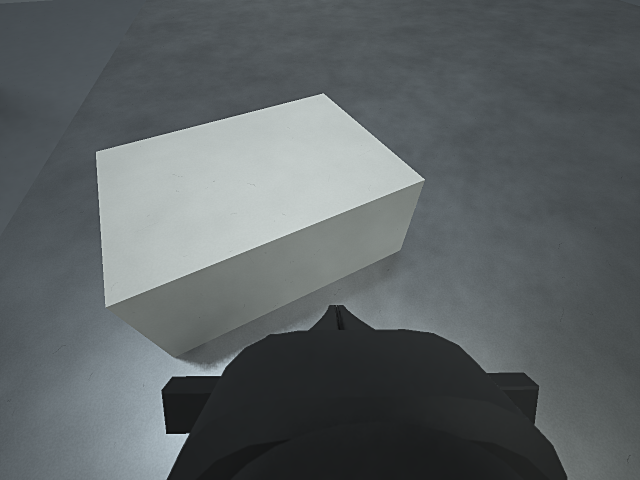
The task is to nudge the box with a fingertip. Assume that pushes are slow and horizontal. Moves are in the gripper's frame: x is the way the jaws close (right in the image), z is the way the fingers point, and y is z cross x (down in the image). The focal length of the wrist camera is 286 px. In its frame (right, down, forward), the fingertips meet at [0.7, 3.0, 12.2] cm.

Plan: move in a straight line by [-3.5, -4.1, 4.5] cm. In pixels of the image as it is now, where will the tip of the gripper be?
[269, 209]

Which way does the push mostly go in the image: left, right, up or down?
up

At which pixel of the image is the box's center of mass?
[260, 204]

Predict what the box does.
It slides along with almost no turn.
